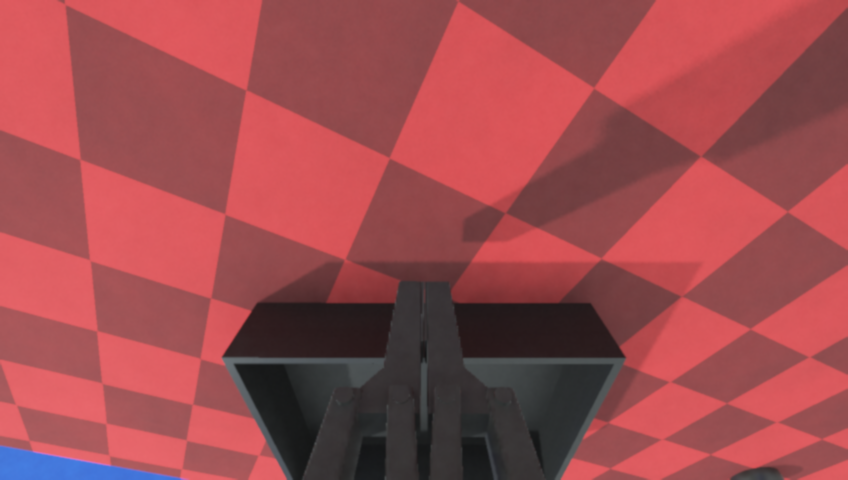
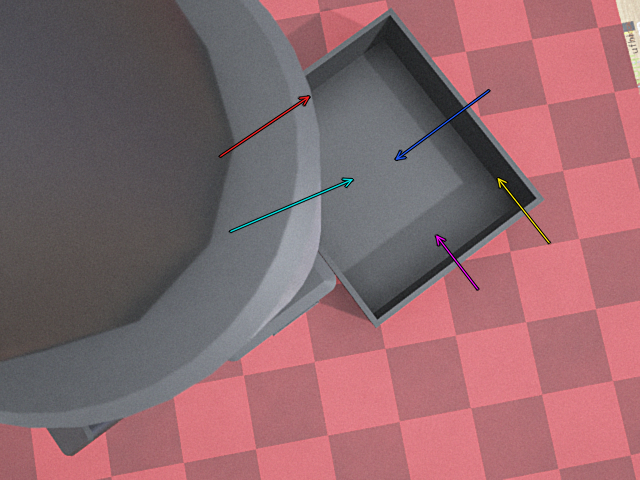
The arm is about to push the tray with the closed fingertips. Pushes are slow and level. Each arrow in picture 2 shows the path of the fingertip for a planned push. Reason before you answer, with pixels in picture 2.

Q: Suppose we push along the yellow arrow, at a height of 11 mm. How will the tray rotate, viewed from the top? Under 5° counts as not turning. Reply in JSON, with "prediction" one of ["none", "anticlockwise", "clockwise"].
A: Center of mass: (378, 171)
Path: (549, 242) to (498, 178)
Looking along the push, its line passes 69 mm right of the center of mass.
Pushing on the right turns it counterclockwise.
Answer: {"prediction": "anticlockwise"}
